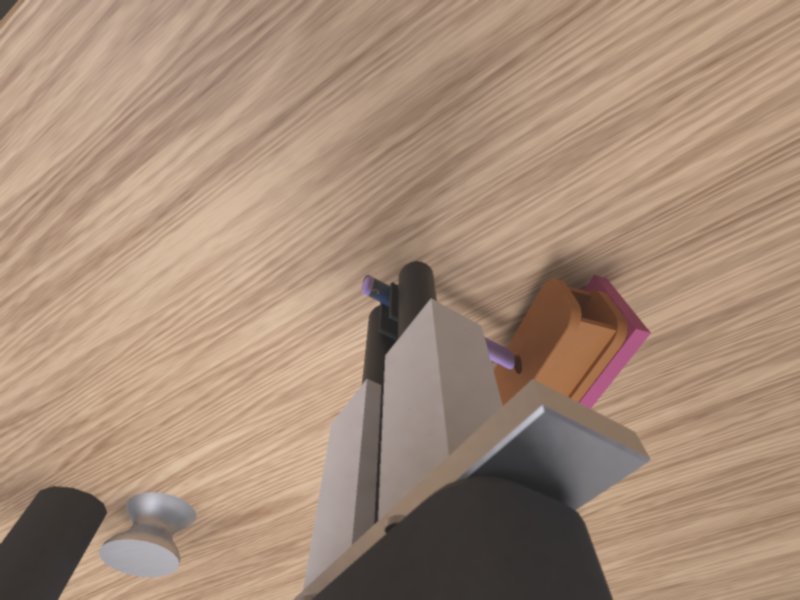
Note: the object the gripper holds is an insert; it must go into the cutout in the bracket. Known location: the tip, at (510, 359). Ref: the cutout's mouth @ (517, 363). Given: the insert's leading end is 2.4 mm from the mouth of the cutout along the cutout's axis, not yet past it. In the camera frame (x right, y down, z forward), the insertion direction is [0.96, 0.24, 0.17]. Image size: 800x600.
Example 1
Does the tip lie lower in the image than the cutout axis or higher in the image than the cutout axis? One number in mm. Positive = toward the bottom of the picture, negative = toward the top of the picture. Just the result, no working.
-1
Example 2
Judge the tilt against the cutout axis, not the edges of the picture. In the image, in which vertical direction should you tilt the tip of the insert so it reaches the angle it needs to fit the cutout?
Up
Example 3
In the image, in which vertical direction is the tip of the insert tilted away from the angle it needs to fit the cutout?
Down
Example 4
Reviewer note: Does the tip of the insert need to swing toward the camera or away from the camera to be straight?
The tip needs to swing 9° toward the camera.
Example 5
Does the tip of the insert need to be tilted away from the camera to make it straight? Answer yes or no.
no
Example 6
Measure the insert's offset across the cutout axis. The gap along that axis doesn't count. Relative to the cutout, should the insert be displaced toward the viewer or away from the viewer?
Toward the viewer
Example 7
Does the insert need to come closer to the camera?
Yes.
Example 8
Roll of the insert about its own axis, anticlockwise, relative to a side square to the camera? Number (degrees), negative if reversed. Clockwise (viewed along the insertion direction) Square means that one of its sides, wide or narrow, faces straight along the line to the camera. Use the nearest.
-29
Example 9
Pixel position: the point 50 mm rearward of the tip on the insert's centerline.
(412, 308)
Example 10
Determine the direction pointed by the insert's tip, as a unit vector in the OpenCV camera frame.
[0.85, 0.45, 0.29]
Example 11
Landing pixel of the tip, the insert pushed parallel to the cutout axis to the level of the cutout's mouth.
(515, 361)
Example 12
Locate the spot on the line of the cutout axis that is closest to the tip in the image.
(512, 362)
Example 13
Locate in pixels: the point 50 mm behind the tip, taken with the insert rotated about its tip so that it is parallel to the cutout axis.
(399, 333)
